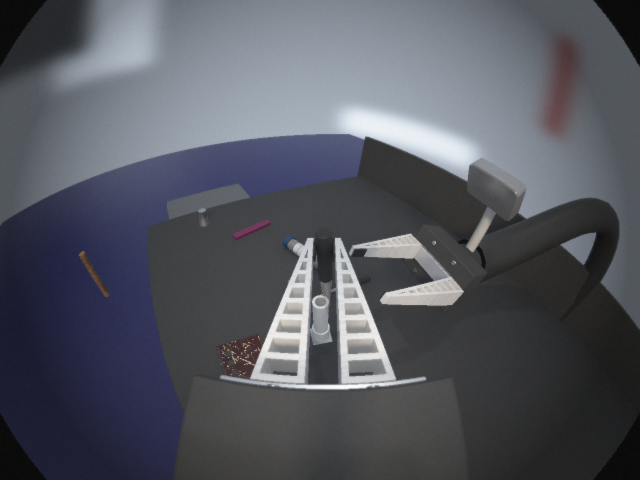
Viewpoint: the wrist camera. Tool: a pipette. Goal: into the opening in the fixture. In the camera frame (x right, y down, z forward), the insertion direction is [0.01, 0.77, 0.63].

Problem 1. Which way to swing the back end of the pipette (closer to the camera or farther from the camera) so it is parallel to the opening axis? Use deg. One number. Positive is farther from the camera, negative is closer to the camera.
0
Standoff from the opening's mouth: 0 mm
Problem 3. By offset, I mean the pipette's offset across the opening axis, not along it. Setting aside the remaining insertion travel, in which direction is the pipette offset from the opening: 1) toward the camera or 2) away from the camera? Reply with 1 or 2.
1
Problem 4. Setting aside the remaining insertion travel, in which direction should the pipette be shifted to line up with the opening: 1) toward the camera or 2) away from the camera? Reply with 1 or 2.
2
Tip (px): [327, 313]
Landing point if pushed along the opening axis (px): [327, 313]
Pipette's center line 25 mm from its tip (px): [326, 298]
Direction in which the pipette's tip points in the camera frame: [0.05, 0.77, 0.63]
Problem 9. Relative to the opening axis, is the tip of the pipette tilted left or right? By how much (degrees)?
2 degrees right
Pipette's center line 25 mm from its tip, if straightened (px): [328, 298]
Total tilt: 2 degrees
